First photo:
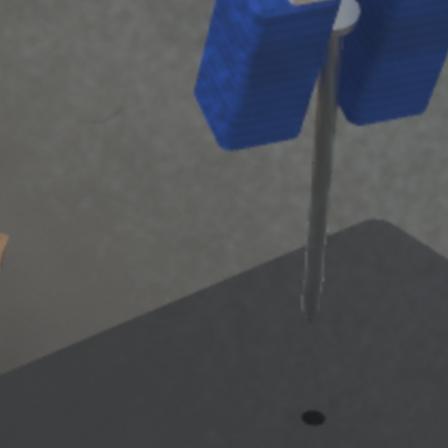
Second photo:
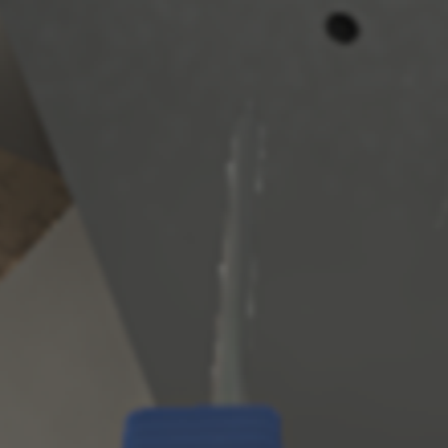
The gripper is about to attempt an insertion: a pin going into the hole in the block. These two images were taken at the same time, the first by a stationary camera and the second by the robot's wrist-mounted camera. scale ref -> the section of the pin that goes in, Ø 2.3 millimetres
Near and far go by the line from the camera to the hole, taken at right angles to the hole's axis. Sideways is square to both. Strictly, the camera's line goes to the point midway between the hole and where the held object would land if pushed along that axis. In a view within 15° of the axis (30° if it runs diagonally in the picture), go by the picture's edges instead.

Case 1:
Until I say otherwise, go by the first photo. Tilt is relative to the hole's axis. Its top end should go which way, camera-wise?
Away from the camera.
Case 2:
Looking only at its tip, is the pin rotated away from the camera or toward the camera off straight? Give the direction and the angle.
Away from the camera, 19°
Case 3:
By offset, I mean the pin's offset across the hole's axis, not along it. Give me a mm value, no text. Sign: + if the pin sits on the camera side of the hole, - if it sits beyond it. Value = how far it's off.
-2.9
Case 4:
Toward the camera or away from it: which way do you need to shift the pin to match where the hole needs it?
Toward
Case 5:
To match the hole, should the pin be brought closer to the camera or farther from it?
Closer
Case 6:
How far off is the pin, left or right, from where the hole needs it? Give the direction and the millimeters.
1.9 mm left
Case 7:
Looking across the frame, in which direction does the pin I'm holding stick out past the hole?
To the left.
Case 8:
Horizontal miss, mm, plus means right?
-1.9 mm
